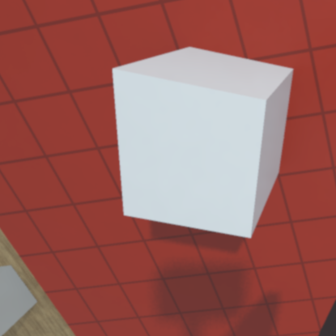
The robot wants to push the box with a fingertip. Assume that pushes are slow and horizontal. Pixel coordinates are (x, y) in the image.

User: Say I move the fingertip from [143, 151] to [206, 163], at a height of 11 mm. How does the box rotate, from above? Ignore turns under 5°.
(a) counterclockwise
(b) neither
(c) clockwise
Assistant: a
